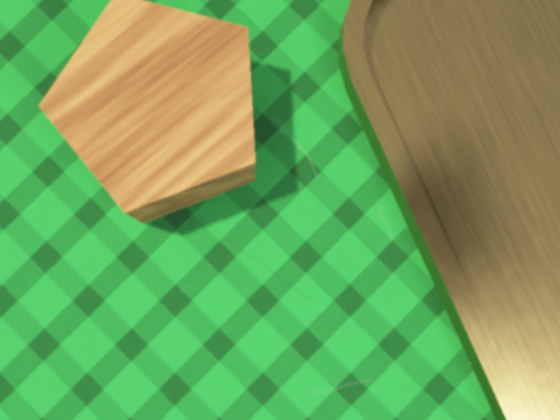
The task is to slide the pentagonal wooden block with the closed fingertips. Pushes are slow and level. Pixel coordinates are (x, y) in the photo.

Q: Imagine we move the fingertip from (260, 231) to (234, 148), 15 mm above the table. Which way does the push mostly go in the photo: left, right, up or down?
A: up

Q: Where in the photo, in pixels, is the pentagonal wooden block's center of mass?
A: (163, 113)

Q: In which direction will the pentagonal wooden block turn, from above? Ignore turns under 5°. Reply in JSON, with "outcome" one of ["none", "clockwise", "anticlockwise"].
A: {"outcome": "anticlockwise"}
